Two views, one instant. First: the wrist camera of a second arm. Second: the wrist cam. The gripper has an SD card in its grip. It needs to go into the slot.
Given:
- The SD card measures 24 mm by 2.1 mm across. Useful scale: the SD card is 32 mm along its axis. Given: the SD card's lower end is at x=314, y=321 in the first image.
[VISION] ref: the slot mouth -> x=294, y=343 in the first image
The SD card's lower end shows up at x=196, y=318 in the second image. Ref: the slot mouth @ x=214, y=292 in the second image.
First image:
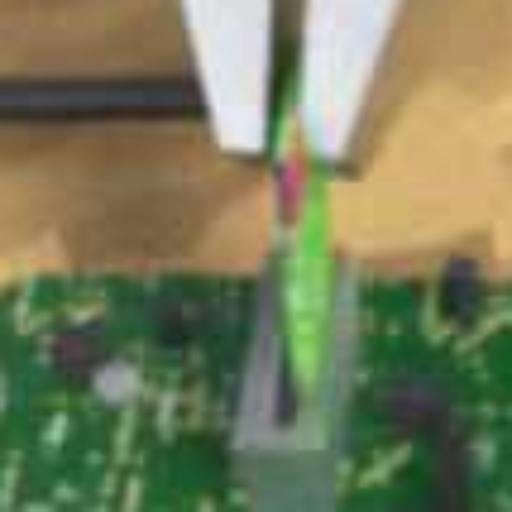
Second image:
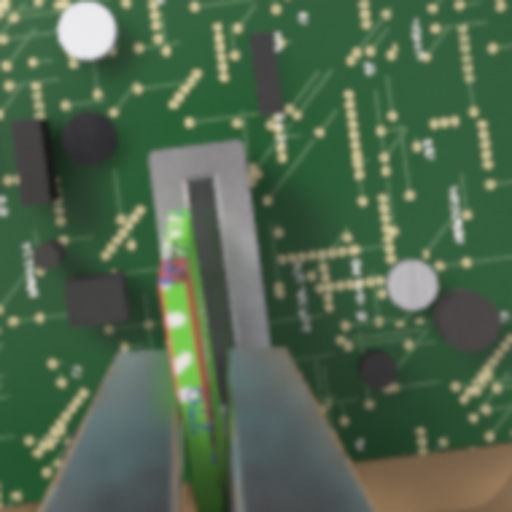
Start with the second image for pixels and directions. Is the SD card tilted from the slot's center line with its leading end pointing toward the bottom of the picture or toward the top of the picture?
up
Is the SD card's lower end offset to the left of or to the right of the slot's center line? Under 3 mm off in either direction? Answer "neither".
neither
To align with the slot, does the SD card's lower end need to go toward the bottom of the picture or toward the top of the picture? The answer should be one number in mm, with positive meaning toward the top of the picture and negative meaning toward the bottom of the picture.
2.5
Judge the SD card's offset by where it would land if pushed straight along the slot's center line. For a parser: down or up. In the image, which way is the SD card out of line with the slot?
down
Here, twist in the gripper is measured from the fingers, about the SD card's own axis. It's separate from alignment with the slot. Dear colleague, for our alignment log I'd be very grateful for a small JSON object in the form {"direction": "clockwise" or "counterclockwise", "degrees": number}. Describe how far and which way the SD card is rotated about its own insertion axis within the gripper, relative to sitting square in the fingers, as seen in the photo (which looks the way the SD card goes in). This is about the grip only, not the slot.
{"direction": "counterclockwise", "degrees": 7.4}
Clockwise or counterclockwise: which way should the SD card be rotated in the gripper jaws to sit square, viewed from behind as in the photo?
Clockwise
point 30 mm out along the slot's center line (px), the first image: x=268, y=151
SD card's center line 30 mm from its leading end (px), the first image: x=295, y=109
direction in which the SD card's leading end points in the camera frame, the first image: [0.00, 0.76, 0.65]
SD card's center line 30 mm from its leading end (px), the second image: x=197, y=426
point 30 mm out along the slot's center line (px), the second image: x=218, y=349
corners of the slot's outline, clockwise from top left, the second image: x=186, y=181, x=213, y=177, x=243, y=404, x=216, y=408
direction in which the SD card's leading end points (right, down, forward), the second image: [0.01, -0.11, 0.99]
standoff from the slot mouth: 1.4 mm
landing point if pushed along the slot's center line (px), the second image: x=196, y=316
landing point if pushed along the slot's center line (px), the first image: x=315, y=329
